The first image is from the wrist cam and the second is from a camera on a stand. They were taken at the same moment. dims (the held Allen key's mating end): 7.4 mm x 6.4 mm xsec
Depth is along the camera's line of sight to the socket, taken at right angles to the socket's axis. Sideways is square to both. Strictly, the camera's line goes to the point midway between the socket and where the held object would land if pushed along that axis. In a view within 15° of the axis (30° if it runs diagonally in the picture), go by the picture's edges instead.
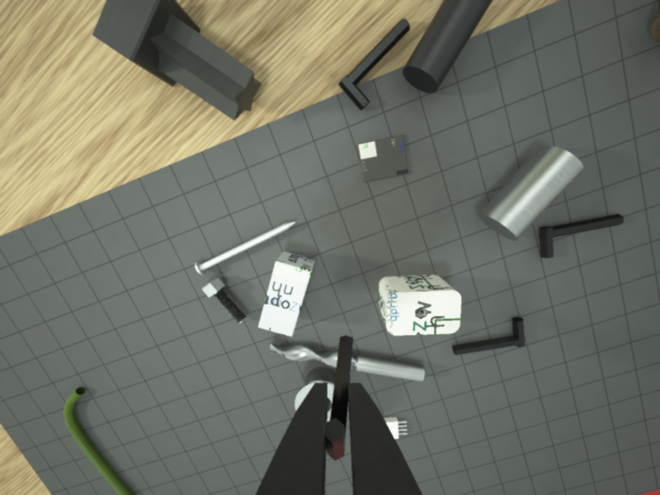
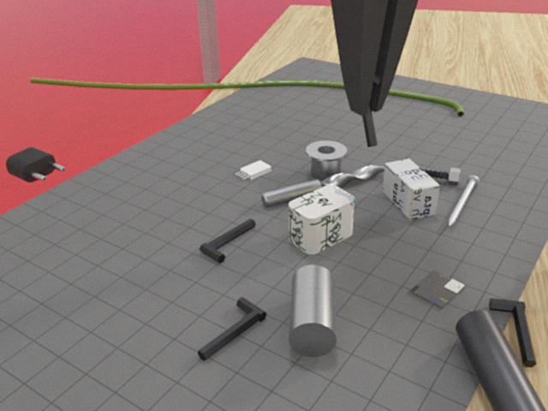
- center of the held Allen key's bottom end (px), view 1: (346,338)
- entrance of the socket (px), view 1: (420,313)
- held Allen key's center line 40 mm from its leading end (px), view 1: (337,429)
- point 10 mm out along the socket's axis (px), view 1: (426,321)
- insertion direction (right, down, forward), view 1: [0.02, -0.21, 0.98]
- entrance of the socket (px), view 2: (323,200)
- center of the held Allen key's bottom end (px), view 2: (372,146)
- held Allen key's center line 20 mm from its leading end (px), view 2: (367,118)
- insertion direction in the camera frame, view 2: [0.02, 0.84, 0.54]
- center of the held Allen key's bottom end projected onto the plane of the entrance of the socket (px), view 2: (370,180)
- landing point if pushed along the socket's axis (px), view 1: (344,314)

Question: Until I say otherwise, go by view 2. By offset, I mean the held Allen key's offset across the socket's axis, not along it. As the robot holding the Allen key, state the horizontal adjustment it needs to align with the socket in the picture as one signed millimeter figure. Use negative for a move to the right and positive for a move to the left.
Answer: +32.4 mm

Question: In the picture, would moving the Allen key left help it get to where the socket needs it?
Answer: Yes

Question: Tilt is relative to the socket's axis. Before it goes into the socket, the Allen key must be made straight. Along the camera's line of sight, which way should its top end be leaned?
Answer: Toward the camera

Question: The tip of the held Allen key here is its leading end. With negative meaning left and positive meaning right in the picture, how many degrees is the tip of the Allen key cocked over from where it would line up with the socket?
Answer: 13°

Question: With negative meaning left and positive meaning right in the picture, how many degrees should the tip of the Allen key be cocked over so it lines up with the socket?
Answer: -13°

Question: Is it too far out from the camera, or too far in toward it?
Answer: Too far out from the camera, 31.1 mm.

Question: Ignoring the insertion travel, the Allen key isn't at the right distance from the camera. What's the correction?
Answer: Bring it closer to the camera.

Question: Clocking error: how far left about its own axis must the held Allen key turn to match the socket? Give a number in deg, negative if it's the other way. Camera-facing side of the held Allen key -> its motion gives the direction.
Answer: -2
